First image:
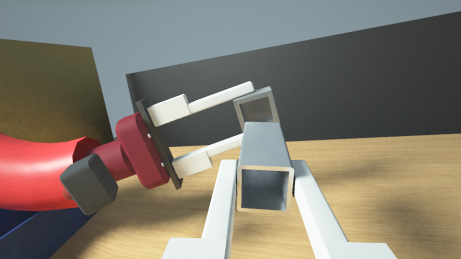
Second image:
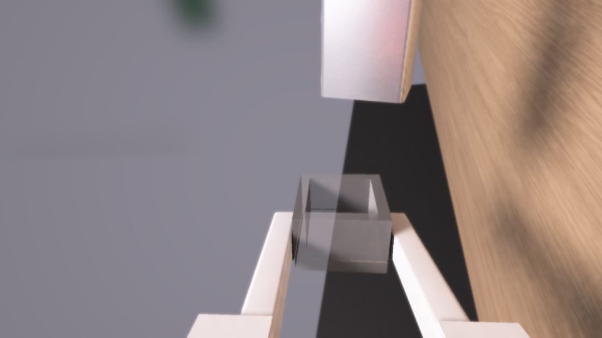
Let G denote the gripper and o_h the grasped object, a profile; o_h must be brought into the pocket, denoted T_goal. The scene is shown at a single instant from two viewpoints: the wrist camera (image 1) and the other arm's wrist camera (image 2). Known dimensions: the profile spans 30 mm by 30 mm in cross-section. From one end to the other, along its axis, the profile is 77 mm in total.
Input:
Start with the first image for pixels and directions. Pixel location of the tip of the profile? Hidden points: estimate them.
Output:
(261, 138)
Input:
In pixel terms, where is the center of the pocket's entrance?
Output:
(257, 114)
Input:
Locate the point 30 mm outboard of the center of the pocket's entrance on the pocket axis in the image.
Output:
(257, 122)
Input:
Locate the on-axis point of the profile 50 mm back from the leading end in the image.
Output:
(263, 166)
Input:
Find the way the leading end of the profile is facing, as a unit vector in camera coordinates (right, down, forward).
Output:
[0.11, -0.33, 0.94]
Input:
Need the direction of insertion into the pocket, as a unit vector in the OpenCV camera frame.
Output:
[0.09, -0.31, 0.95]
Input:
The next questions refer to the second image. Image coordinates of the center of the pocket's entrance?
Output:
(340, 194)
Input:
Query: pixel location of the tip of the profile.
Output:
(368, 90)
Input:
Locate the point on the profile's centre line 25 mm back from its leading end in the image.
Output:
(373, 19)
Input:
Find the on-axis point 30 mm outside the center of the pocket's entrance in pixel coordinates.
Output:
(341, 132)
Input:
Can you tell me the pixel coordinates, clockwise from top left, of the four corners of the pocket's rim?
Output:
(309, 178), (370, 179), (378, 213), (305, 211)
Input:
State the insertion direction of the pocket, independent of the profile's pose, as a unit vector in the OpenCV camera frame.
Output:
[0.04, 0.90, 0.44]
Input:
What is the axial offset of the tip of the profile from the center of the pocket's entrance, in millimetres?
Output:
47.5 mm
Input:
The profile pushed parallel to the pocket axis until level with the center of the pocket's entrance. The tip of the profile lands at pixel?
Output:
(362, 194)
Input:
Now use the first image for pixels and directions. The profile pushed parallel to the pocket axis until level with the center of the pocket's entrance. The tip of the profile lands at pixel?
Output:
(260, 123)
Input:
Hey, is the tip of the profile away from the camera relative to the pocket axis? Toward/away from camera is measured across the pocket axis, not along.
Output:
yes
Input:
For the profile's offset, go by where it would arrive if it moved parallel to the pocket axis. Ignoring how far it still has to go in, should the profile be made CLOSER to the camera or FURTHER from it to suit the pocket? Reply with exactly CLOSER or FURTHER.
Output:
CLOSER
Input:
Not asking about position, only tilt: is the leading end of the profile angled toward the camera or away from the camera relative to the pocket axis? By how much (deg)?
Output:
toward, 1°
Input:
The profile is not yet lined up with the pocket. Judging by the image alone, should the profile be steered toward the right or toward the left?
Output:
Toward the left
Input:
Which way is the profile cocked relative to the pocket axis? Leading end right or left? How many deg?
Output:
right, 1°
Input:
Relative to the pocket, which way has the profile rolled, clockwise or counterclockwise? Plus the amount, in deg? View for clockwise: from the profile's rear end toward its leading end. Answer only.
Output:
clockwise, 17°
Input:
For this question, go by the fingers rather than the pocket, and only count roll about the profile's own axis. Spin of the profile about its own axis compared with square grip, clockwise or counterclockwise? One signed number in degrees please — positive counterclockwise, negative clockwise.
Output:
-2
